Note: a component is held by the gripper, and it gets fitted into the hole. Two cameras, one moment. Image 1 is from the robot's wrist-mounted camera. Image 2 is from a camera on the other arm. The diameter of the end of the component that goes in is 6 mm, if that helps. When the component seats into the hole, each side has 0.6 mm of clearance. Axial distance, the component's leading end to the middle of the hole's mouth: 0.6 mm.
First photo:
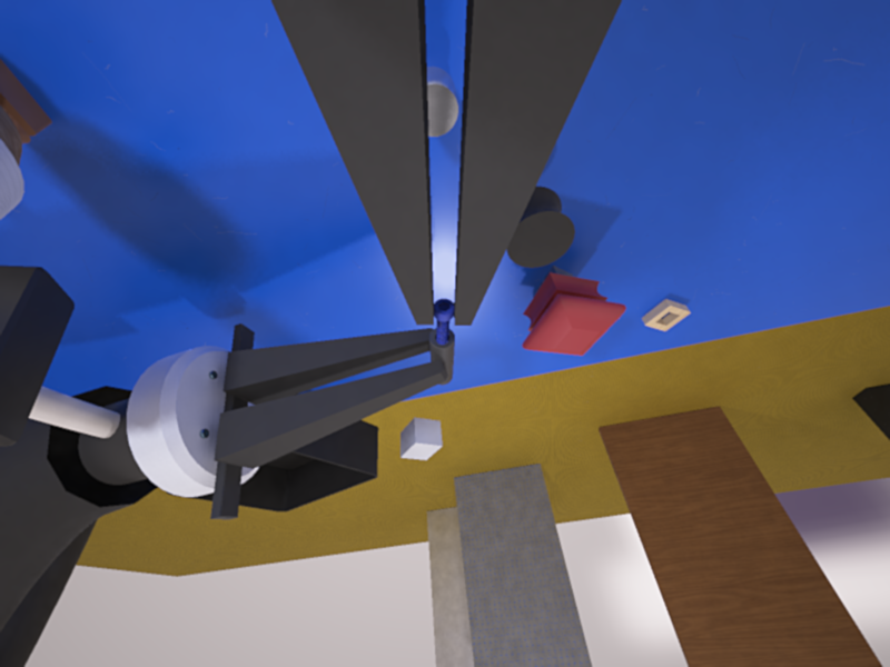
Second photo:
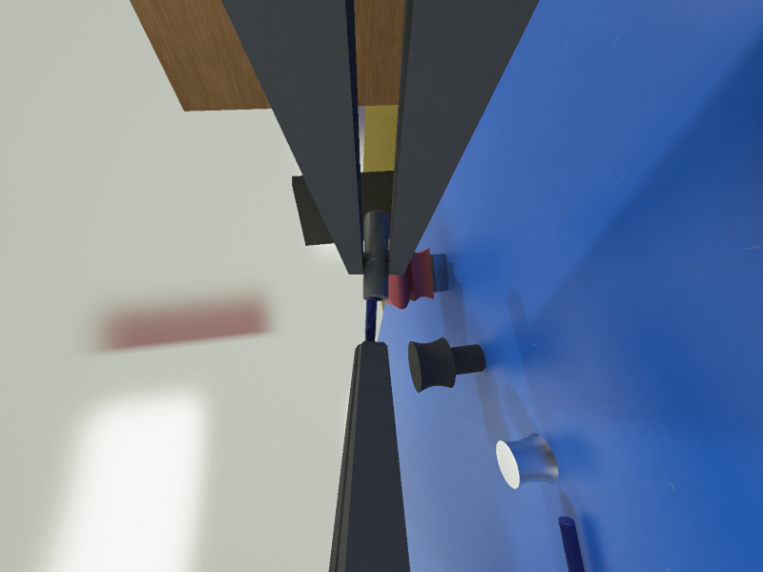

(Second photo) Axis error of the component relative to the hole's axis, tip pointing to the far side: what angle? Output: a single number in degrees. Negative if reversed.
-1
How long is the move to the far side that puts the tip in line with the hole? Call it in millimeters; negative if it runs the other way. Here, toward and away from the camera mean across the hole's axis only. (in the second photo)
0.3
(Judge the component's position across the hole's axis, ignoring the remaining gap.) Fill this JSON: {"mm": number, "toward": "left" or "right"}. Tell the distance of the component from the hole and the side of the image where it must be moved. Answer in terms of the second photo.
{"mm": 1.8, "toward": "right"}
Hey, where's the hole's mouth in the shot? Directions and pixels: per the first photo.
(442, 337)
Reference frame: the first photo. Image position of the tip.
(442, 339)
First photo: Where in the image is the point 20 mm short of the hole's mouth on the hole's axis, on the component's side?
(442, 315)
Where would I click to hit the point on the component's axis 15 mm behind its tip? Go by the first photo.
(443, 324)
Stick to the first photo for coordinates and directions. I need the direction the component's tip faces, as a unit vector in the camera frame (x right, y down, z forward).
[-0.01, 0.49, 0.87]
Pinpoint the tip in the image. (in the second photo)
(371, 299)
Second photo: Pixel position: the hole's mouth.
(375, 298)
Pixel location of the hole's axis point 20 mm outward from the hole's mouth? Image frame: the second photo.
(375, 338)
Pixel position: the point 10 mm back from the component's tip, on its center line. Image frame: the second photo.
(371, 319)
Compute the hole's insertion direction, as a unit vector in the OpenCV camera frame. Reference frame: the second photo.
[0.01, -0.96, 0.27]
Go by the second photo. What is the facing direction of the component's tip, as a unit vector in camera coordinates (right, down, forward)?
[0.04, -0.97, 0.25]
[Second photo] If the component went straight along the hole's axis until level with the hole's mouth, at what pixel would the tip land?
(371, 298)
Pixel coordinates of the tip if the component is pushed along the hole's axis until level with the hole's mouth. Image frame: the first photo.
(442, 340)
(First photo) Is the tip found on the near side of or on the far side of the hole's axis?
Near side
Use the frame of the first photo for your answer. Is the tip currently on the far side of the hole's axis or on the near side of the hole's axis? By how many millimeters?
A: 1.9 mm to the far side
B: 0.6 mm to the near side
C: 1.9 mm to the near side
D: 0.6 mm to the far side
C
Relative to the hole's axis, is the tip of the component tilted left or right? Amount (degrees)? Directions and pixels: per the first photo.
2 deg left
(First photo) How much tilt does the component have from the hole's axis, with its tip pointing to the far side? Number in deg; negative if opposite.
1
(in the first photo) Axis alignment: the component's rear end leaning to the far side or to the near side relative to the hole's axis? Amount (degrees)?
1 deg to the near side
